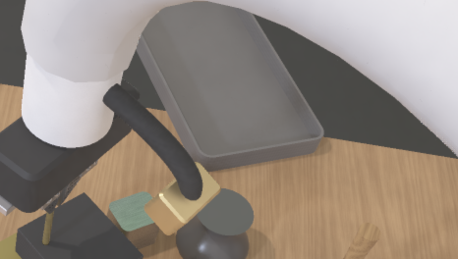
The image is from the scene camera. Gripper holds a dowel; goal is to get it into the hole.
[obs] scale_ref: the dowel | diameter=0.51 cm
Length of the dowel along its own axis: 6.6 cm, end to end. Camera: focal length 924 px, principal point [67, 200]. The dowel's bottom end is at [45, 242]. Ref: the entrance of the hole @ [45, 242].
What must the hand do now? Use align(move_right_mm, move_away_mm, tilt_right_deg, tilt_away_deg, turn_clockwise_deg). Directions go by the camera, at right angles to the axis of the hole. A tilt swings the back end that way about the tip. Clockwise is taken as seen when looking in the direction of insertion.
align(0.0, 0.0, 0, 0, 0)
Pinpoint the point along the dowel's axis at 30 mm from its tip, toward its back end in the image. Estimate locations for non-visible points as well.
[49, 217]
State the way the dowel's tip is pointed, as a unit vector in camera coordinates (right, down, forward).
[-0.11, 0.61, 0.79]
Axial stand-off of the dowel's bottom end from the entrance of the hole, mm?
0.5 mm
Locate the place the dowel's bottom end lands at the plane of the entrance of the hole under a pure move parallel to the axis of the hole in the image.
[45, 242]
